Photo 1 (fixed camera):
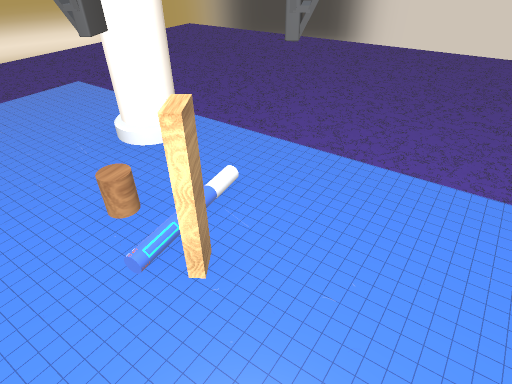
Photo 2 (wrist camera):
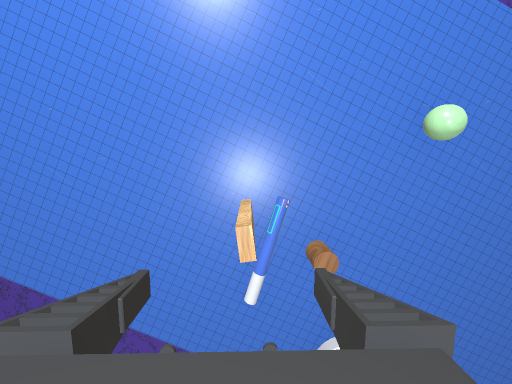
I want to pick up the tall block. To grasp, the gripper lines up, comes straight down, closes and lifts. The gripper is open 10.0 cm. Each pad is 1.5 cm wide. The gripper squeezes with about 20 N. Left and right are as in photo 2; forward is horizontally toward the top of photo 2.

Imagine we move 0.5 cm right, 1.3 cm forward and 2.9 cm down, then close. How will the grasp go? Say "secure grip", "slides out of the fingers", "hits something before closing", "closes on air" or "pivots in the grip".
closes on air

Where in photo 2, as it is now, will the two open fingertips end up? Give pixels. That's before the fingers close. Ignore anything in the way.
(172, 245) and (310, 244)

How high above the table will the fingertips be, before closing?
12.7 cm

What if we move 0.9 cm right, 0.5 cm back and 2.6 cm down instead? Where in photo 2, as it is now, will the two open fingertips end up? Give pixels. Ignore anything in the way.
(178, 271) and (316, 270)

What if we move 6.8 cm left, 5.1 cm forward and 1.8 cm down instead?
(50, 195) and (205, 195)

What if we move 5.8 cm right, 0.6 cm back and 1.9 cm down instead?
(246, 275) and (387, 274)

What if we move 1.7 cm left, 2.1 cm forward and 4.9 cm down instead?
(152, 227) and (277, 226)

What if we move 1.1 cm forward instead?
(149, 266) and (314, 265)

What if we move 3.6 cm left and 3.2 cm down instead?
(118, 261) and (254, 260)

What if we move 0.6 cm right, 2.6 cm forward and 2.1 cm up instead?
(141, 255) and (337, 254)

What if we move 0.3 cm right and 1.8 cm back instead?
(156, 310) and (317, 308)
